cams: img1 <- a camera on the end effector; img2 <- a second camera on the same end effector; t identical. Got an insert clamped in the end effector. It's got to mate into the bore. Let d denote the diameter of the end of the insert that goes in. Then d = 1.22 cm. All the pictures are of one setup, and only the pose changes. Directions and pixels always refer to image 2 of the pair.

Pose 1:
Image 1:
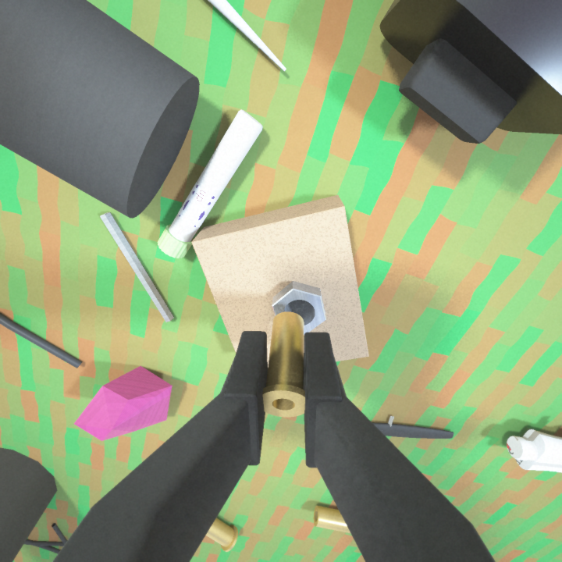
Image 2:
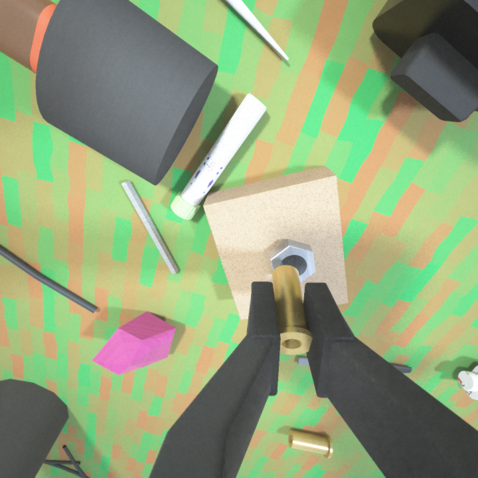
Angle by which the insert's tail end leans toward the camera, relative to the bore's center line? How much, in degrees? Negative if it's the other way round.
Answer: -12
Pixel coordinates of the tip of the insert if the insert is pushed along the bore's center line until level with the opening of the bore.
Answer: [284, 268]
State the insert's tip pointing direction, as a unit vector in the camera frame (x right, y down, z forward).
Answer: [0.07, -0.64, 0.77]

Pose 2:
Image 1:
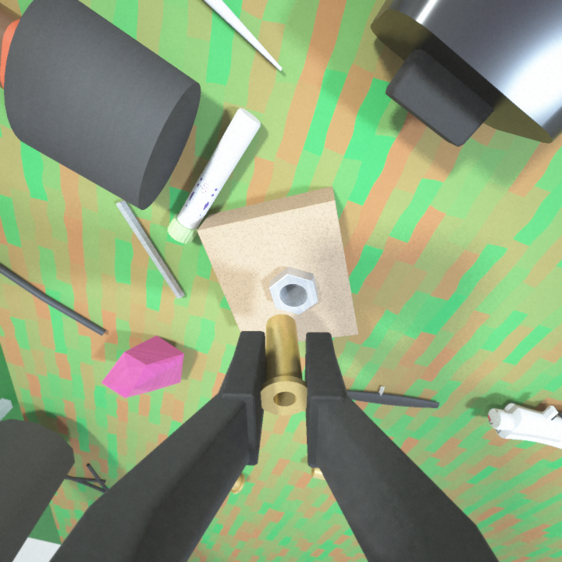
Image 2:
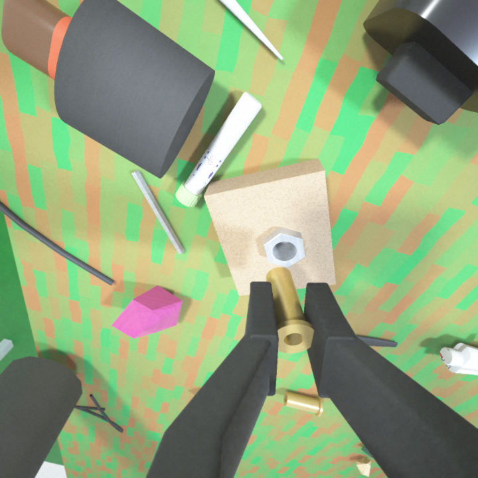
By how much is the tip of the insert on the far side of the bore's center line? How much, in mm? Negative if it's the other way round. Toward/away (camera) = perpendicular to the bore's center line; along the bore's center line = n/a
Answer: 0.0
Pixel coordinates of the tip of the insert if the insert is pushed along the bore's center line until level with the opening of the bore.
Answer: [277, 251]
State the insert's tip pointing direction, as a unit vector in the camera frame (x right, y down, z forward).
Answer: [-0.03, -0.52, 0.85]
